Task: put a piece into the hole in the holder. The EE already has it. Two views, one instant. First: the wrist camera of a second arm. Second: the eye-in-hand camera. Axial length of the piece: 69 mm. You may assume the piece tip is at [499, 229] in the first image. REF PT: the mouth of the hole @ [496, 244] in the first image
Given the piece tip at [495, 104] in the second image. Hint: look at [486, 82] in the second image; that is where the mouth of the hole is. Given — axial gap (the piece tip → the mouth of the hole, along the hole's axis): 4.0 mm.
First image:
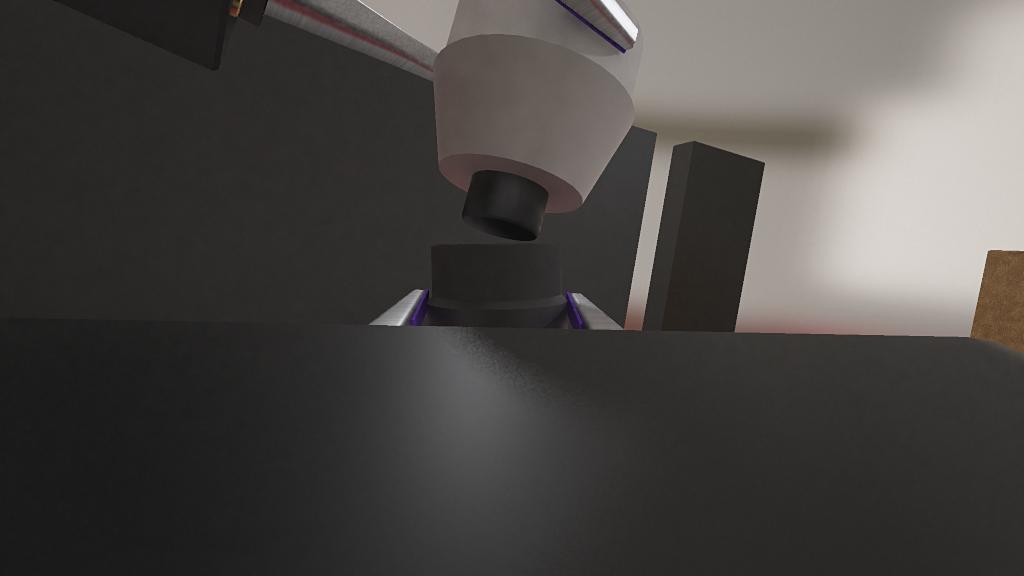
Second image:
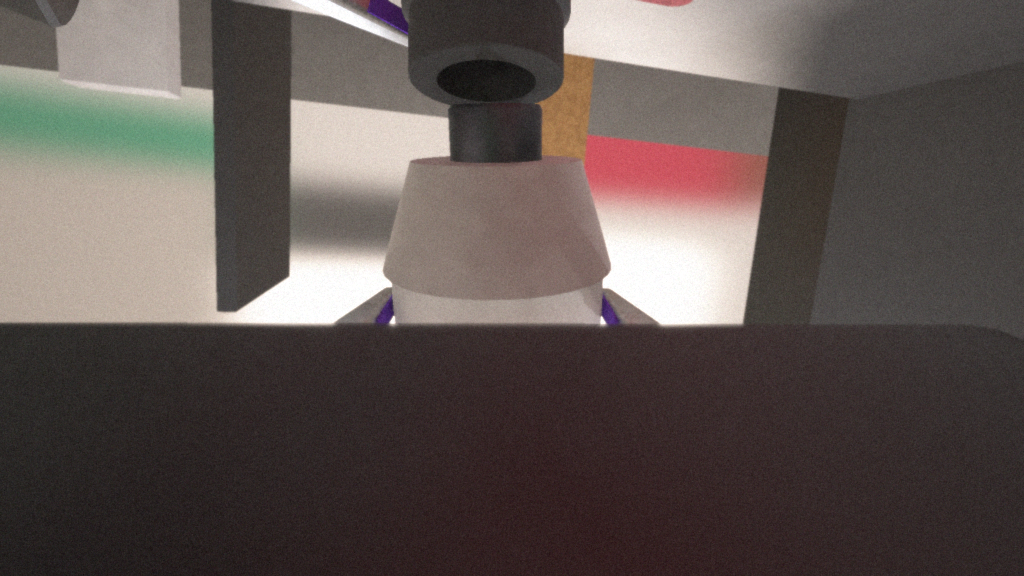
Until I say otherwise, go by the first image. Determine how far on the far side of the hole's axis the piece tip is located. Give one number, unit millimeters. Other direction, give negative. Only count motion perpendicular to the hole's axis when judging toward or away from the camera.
2.8
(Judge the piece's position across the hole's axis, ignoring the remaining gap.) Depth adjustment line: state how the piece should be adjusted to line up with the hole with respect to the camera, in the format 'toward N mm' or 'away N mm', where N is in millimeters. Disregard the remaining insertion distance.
toward 2.8 mm
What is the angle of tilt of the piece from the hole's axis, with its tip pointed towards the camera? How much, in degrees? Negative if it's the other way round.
11
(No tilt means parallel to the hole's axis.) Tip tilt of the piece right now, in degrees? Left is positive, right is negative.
+15°
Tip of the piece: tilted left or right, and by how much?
Left by 15°
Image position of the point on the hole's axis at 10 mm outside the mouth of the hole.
[496, 205]
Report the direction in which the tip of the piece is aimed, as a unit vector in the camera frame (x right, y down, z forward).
[-0.24, 0.96, -0.11]
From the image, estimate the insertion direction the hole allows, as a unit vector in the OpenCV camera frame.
[0.01, 1.00, 0.08]
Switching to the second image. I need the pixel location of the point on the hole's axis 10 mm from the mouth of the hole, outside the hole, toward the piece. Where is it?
[486, 128]
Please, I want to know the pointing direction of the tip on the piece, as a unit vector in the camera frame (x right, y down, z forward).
[-0.01, -0.95, -0.32]
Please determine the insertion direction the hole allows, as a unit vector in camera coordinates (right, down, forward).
[0.00, -1.00, 0.00]
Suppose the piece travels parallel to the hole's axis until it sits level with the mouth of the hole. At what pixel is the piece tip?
[495, 87]
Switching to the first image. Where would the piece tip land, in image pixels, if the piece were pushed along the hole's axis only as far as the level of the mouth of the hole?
[499, 244]
